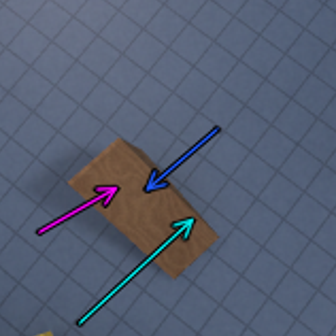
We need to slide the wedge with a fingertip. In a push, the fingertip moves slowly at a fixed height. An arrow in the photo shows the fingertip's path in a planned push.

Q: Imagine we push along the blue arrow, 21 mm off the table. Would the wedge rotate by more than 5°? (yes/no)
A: no
